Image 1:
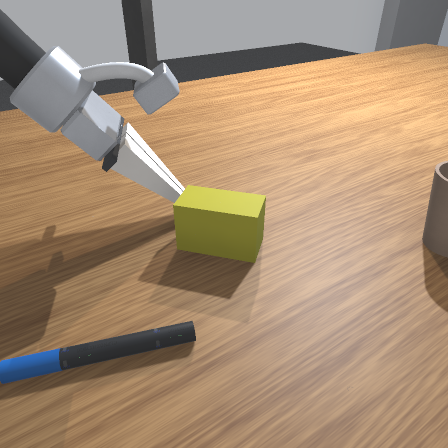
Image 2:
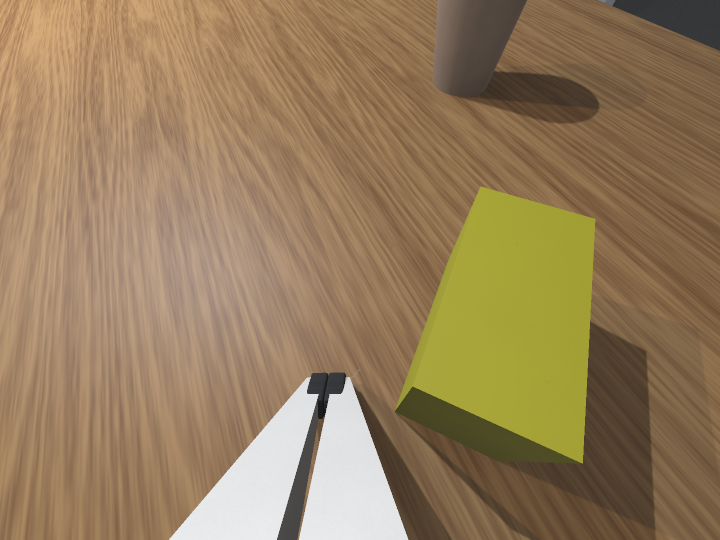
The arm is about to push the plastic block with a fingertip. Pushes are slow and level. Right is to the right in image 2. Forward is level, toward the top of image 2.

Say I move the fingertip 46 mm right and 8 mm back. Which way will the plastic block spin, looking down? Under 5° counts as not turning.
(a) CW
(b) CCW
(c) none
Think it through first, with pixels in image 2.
The push goes from (328, 381) to (437, 401).
In image 2, it goes mostly right.
The center of mass is at (488, 321). Projected to the push's height, it's at (470, 340).
The push's line passes below the center of mass.
Pushing right, below the center of mass, turns it counterclockwise.
Answer: b
